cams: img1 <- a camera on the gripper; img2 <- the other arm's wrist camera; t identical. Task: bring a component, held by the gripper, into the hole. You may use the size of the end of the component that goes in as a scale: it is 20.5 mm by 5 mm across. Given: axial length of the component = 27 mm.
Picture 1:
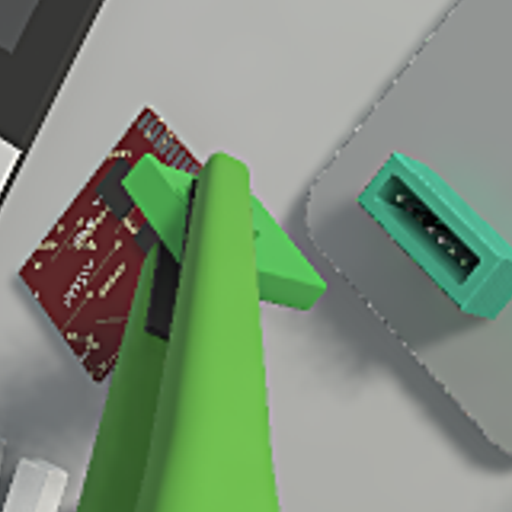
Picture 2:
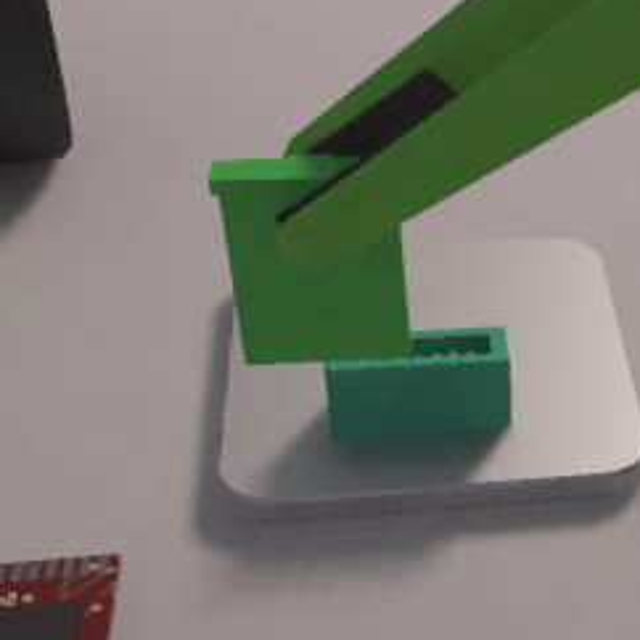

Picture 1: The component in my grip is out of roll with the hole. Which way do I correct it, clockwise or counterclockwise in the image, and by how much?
Counterclockwise, by 2.3°.
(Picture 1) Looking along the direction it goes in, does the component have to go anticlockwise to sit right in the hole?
Yes
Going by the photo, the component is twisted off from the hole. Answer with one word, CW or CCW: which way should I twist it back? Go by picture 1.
CCW
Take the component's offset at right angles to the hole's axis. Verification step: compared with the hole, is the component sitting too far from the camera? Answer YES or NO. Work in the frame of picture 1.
YES
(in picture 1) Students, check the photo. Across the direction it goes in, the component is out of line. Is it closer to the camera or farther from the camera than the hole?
Farther
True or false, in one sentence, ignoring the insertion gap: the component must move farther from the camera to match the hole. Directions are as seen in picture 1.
False, it must not move farther from the camera.
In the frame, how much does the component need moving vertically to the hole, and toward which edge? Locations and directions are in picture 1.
10 mm, toward the top edge
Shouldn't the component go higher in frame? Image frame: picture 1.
Yes
